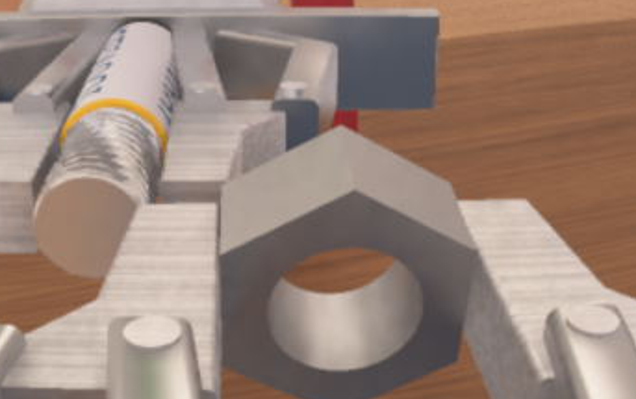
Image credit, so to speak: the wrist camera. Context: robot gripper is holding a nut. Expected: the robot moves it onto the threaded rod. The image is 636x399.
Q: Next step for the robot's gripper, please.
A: Tilt the nut's tail end 7.4° closer to the camera, pivoting on its leading end. Move the nut 29.8 mm left and 6.9 mm farther from the camera. Then guide it straight on.
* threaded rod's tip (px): (89, 228)
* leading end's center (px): (333, 238)
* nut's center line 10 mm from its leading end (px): (342, 291)
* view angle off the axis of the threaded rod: 27.6°
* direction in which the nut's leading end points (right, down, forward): [-0.01, -0.48, 0.88]
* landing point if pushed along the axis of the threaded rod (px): (323, 194)
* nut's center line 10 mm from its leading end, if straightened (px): (343, 281)
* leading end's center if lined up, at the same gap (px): (75, 275)
